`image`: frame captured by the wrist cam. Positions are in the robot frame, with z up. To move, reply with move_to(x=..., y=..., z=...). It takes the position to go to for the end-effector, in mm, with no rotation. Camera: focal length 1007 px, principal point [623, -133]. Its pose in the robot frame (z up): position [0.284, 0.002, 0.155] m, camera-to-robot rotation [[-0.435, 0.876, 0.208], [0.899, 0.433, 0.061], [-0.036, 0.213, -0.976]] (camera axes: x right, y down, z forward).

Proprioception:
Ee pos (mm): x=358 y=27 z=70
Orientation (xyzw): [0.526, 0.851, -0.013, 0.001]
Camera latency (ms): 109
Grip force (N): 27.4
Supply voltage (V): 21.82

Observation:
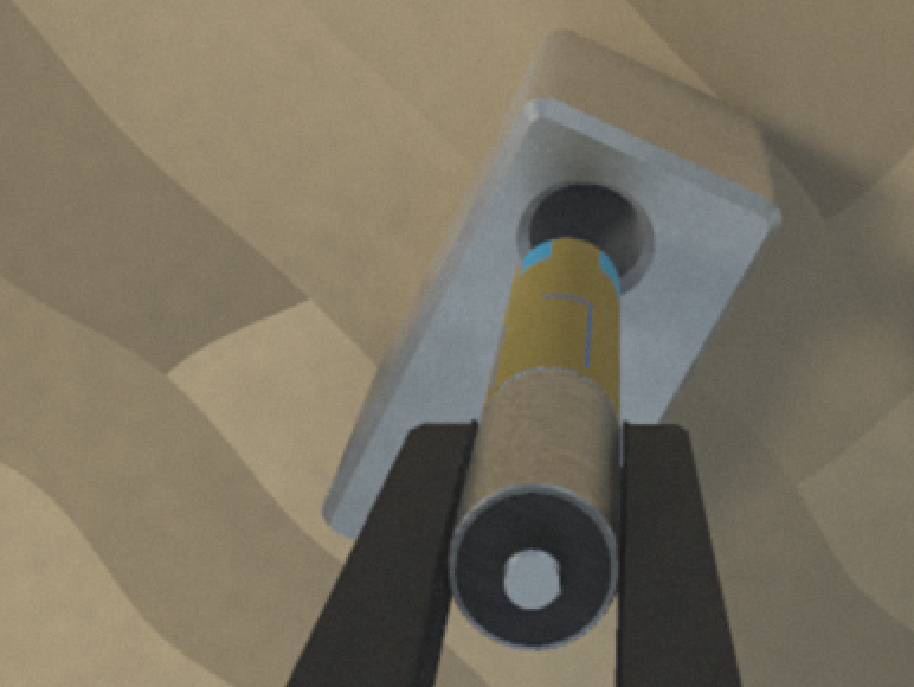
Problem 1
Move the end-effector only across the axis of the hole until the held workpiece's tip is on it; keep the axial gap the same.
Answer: move_to(x=357, y=28, z=70)
